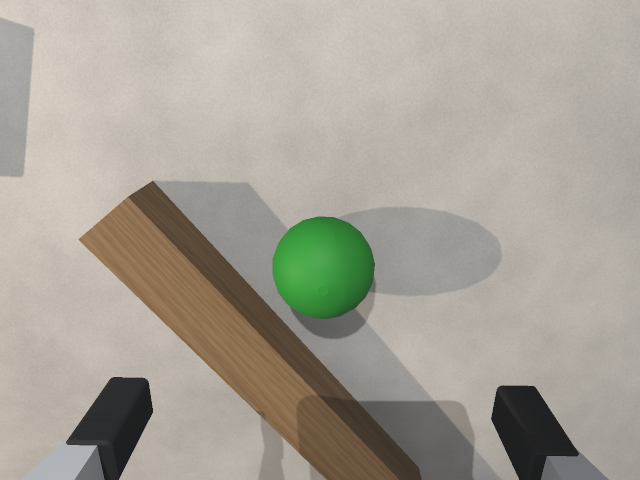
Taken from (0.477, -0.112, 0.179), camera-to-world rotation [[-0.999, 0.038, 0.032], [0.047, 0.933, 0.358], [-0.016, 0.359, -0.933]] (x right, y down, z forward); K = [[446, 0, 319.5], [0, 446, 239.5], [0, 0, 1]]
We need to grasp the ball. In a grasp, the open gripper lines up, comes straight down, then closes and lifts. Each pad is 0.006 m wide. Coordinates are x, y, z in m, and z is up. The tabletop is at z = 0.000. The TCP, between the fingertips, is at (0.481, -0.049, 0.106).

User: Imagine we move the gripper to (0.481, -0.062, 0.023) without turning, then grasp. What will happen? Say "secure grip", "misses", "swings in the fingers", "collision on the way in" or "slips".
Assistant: slips

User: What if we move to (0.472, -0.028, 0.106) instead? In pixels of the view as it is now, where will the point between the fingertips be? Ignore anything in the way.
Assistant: (364, 475)

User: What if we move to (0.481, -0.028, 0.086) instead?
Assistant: (326, 410)

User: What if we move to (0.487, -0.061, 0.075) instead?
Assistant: (297, 279)
